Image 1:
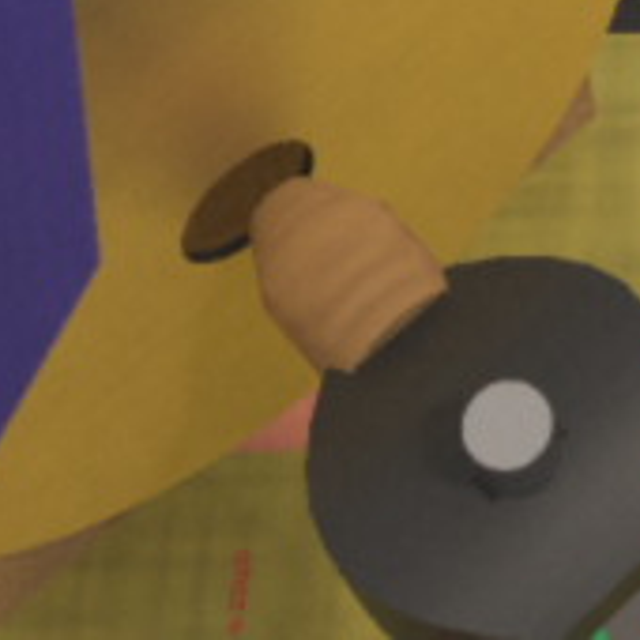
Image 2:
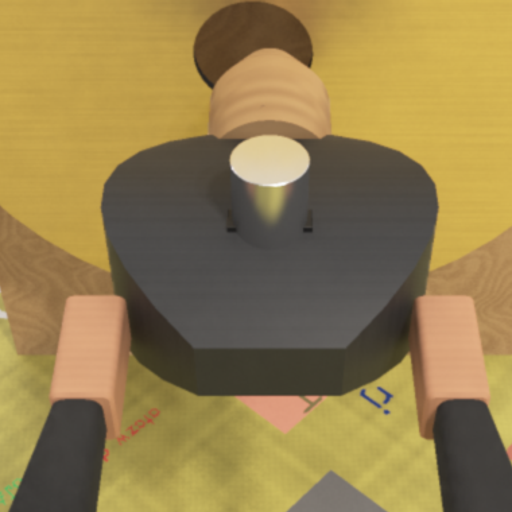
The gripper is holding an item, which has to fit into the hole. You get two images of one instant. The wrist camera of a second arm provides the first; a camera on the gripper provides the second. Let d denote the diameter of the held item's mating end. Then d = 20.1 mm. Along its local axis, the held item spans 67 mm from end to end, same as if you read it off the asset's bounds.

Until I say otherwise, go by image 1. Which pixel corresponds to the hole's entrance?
(249, 202)

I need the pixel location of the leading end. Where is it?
(281, 206)

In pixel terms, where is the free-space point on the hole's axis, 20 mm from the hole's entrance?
(343, 309)

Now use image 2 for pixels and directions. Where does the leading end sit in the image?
(269, 73)

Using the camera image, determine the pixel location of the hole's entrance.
(253, 54)

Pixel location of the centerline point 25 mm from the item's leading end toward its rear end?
(269, 166)

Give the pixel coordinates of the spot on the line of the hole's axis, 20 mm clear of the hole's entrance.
(251, 125)

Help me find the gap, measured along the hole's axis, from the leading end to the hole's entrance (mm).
2.3

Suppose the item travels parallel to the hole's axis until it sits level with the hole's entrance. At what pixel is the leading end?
(269, 65)

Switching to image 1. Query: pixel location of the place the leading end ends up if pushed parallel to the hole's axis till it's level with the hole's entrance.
(270, 195)

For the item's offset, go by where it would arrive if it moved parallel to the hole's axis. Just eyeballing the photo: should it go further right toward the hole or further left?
It should go further left.

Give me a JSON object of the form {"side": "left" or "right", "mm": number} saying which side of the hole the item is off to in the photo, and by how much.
{"side": "right", "mm": 2.6}

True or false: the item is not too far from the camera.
False

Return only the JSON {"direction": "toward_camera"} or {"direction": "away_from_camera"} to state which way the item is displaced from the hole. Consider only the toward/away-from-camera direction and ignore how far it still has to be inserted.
{"direction": "away_from_camera"}
